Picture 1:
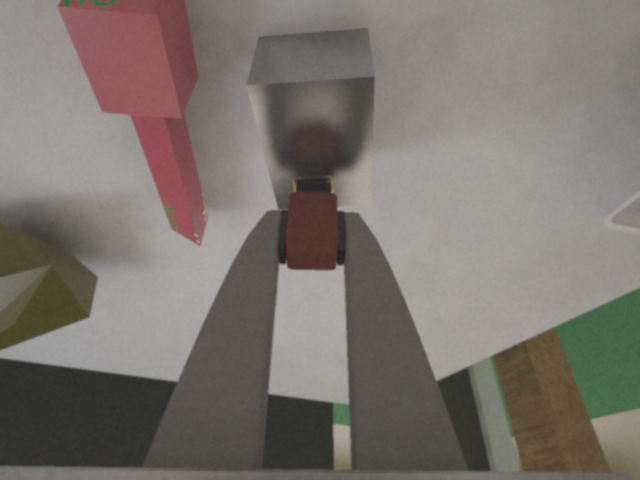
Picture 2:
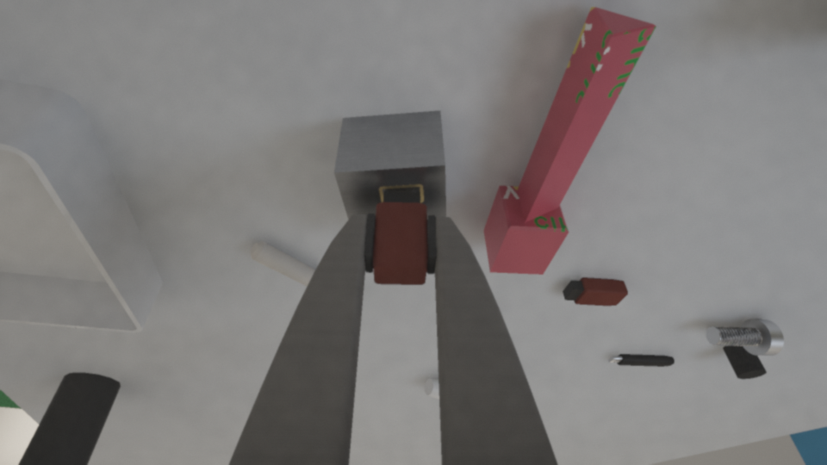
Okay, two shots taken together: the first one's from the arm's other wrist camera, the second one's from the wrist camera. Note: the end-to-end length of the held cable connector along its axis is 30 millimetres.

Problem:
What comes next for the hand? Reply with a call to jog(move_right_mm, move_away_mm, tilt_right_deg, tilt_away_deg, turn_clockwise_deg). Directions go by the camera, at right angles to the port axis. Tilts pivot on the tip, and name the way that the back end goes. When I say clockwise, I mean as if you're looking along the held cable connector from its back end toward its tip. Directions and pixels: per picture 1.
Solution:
jog(0.0, 0.0, -1, 0, -7)
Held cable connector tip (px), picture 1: (313, 188)
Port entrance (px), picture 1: (313, 185)
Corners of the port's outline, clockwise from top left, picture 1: (294, 179), (330, 177), (331, 191), (297, 192)
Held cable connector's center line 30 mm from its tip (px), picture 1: (311, 260)
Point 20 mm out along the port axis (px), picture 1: (311, 230)
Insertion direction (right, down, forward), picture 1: [0.02, -0.79, 0.62]
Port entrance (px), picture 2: (401, 194)
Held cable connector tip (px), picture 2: (401, 197)
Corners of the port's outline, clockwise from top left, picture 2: (382, 188), (419, 186), (420, 200), (384, 202)
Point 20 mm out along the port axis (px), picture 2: (401, 242)
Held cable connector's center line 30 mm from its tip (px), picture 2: (400, 274)
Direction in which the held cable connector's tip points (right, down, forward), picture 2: [0.01, -0.79, 0.62]
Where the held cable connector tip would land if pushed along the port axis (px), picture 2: (401, 194)
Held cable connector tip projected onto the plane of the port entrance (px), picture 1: (313, 185)
